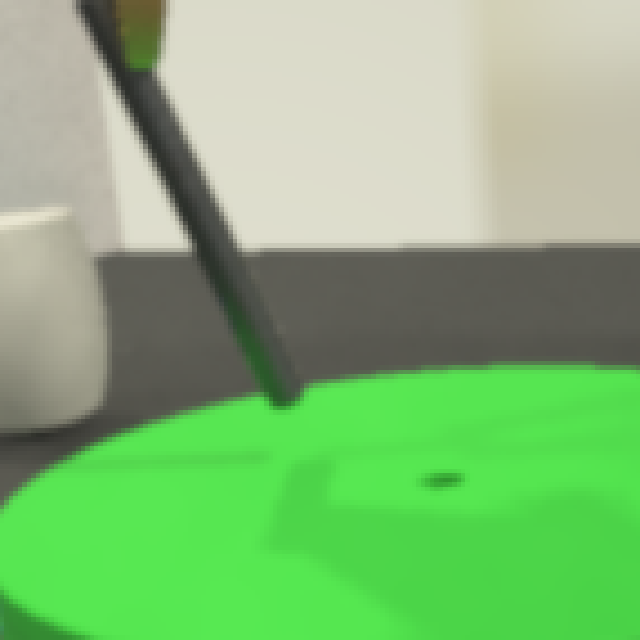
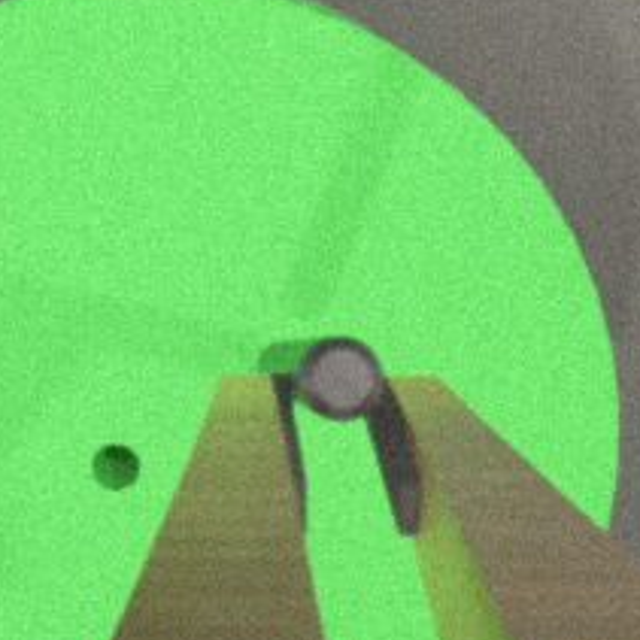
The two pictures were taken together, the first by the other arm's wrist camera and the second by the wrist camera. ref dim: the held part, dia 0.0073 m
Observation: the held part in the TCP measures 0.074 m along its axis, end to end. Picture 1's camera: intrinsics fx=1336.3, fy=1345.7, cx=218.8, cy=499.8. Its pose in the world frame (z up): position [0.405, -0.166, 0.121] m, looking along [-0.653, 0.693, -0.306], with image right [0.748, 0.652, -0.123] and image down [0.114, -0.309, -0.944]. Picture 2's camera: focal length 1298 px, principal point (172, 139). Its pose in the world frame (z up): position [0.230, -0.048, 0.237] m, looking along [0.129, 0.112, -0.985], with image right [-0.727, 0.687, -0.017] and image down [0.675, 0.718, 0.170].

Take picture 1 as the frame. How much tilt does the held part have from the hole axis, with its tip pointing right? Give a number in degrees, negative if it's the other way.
19

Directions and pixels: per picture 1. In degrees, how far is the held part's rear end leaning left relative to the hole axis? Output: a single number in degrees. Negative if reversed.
19

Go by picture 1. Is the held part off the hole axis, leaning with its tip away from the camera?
yes

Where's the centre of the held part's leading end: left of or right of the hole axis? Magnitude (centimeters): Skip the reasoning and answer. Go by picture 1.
left, 2.31 cm

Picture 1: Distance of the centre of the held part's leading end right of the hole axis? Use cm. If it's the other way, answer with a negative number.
-2.31

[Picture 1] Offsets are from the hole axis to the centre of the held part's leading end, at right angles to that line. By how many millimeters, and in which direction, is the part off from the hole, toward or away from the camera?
20.2 mm away from the camera

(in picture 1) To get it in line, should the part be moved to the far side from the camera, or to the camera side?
To the camera side, 20.2 mm.
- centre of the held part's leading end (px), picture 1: (291, 403)
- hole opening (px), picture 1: (441, 480)
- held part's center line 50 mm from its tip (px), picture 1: (159, 129)
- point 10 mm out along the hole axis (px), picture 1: (436, 418)
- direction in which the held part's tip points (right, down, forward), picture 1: [0.44, 0.85, 0.31]
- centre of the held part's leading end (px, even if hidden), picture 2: (282, 366)
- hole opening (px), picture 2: (115, 467)
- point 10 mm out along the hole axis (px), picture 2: (111, 497)
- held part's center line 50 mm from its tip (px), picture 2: (316, 373)
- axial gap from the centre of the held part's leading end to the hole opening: 0.96 cm
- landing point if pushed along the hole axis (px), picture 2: (277, 344)
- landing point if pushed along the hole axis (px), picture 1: (297, 457)

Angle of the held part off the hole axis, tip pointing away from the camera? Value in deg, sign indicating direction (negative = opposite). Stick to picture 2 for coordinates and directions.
19
